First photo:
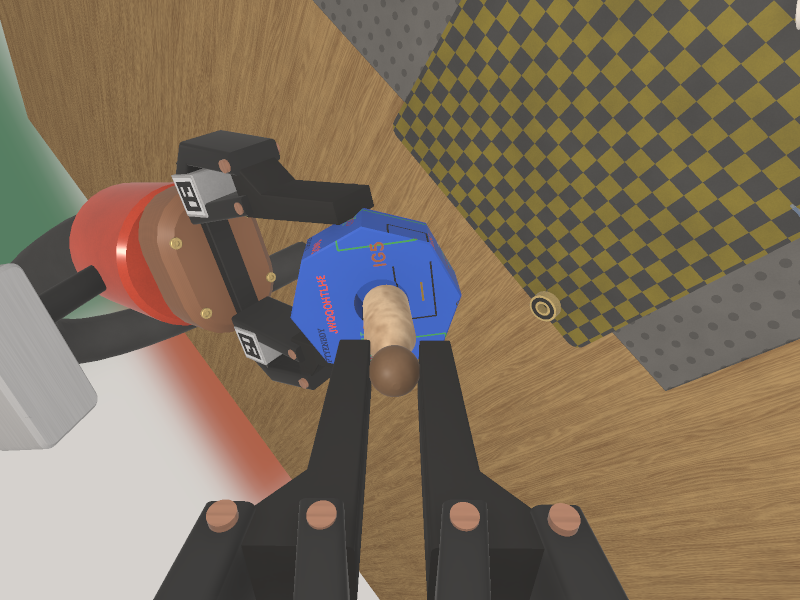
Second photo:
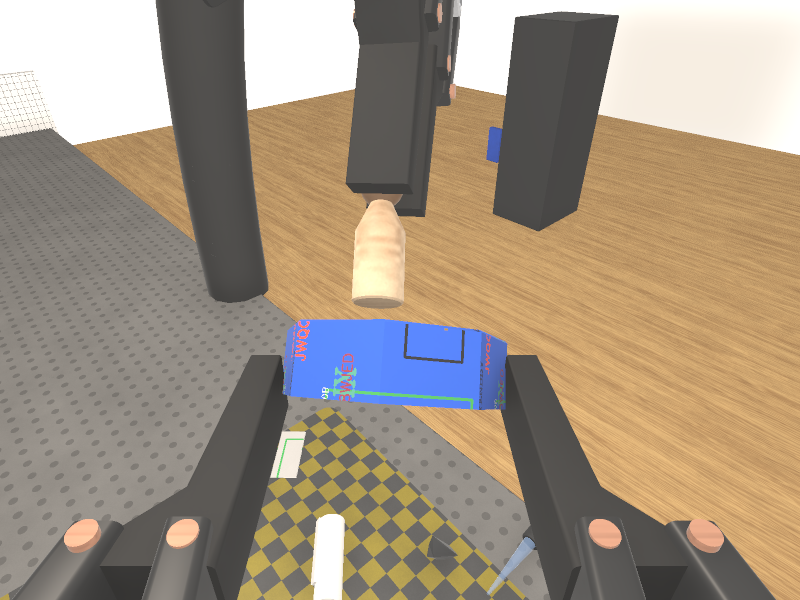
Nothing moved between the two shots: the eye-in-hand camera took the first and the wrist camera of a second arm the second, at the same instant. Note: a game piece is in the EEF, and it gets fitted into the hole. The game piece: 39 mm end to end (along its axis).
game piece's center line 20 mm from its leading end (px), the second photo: [380, 230]
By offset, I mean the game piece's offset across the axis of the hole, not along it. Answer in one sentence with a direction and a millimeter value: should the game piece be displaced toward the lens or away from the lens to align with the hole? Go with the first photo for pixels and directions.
It should be displaced 4.5 mm away from the lens.
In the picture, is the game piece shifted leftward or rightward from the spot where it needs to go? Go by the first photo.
It's shifted rightward.
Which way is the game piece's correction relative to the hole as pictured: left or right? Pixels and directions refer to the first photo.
Left
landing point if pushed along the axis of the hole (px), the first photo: [385, 290]
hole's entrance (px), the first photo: [381, 303]
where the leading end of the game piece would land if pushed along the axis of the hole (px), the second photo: [375, 335]
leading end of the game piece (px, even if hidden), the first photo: [385, 304]
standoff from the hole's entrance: 8.2 mm
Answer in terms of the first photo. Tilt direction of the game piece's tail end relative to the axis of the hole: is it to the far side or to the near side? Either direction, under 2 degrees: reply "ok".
near side
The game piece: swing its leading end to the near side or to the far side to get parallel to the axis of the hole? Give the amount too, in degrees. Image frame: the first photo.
3 degrees to the near side
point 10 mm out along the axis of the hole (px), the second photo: [394, 296]
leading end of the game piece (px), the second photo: [377, 303]
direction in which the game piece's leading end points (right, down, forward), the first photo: [-0.08, -0.45, 0.89]
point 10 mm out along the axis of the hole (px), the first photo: [381, 321]
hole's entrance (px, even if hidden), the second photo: [391, 335]
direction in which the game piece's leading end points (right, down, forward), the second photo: [-0.03, 0.97, -0.24]
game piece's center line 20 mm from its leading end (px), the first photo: [390, 341]
